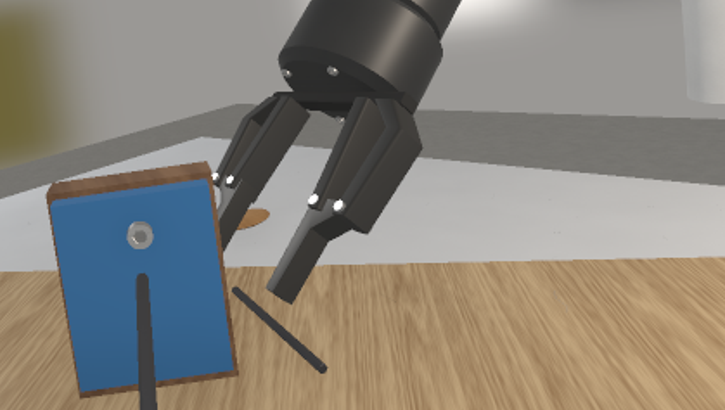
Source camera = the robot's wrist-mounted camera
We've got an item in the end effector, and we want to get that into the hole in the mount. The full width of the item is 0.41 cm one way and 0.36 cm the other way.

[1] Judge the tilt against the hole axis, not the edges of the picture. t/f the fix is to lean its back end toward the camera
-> true

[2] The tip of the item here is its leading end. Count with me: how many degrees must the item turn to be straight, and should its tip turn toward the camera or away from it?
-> 4.9 degrees, away from the camera.

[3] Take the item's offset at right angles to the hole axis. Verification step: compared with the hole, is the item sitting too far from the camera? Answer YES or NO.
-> YES
